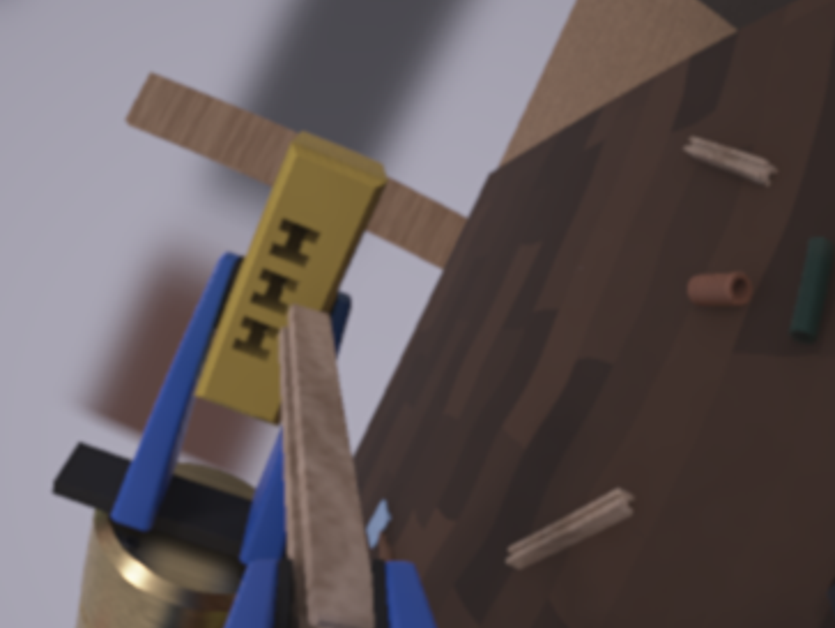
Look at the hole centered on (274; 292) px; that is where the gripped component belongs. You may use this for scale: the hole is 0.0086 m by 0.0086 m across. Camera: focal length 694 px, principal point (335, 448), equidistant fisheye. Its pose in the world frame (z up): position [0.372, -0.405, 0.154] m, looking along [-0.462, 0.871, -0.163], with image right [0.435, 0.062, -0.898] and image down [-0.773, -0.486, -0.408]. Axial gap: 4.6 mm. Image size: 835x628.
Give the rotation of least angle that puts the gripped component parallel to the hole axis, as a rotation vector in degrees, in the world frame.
[-10, 0, 5]

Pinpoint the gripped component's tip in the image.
(303, 323)

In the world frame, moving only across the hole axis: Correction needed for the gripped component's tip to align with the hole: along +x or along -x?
+x

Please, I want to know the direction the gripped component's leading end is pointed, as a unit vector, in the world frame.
[0.09, 0.98, 0.20]

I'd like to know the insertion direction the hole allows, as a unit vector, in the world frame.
[0.00, 1.00, 0.04]

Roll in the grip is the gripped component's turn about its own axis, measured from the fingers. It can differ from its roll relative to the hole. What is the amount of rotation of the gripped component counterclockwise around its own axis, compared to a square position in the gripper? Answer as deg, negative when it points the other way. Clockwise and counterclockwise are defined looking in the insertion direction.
-22

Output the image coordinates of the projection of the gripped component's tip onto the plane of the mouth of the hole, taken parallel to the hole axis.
(305, 316)

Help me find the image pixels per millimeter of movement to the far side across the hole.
4.3

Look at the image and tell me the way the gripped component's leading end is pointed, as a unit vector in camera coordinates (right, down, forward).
[-0.08, -0.62, 0.78]

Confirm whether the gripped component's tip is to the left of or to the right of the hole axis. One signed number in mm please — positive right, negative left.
8

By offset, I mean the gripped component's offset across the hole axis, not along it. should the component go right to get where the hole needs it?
no

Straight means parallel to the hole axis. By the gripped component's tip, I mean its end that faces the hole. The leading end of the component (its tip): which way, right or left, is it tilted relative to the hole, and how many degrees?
Left, 9°

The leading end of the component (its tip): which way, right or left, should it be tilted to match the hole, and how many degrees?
Right, 9°

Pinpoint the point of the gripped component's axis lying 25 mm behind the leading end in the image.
(310, 388)

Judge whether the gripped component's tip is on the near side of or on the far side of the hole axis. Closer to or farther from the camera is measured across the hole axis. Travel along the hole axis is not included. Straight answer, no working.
far side

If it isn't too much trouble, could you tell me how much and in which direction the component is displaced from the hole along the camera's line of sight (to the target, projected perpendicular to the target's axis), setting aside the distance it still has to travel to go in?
4 mm away from the camera

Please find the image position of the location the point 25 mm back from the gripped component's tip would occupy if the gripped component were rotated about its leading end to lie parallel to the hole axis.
(294, 370)

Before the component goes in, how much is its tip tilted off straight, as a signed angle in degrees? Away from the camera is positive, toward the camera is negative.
-7°

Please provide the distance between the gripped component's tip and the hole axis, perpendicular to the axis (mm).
9
